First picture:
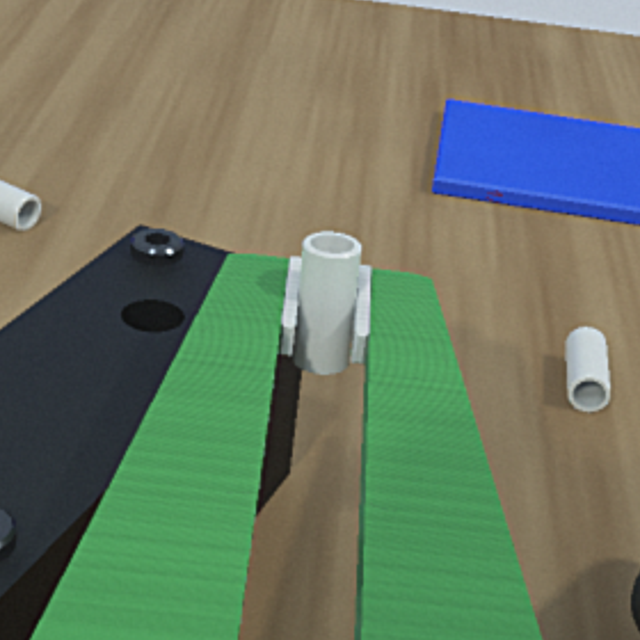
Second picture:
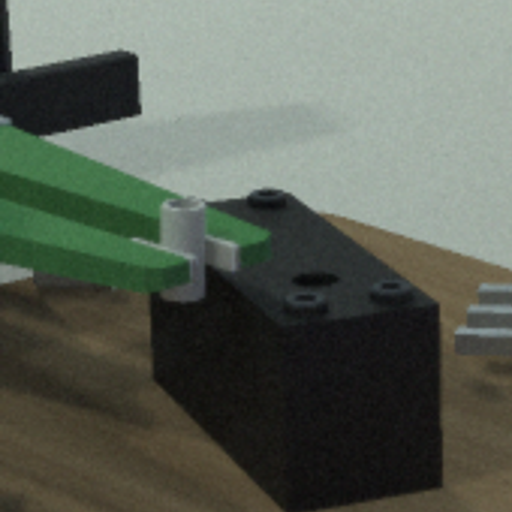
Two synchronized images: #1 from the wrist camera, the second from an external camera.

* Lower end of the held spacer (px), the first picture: [321, 360]
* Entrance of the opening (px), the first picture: [152, 315]
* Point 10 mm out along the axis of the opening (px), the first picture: [158, 237]
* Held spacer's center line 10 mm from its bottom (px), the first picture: [329, 278]
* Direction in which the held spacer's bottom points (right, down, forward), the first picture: [-0.10, 0.93, 0.36]
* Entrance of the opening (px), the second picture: [315, 280]
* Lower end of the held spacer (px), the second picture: [182, 295]
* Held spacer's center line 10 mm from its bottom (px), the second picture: [183, 230]
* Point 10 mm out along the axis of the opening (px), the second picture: [314, 216]
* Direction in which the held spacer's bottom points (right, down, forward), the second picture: [-0.09, 0.95, 0.29]
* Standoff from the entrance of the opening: 1 mm
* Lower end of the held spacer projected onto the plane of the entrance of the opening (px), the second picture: [183, 299]
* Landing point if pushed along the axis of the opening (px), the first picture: [320, 365]
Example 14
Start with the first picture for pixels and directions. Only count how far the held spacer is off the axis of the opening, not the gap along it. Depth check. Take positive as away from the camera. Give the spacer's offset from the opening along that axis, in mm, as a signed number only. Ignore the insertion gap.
-8
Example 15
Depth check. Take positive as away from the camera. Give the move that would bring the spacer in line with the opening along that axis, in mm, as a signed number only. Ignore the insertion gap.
+8
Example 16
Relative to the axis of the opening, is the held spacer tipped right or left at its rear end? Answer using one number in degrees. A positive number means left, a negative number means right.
+1
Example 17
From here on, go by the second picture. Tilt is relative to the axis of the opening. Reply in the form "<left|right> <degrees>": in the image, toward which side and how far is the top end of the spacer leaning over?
right 3
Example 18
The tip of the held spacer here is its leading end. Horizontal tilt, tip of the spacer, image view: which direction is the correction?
Right
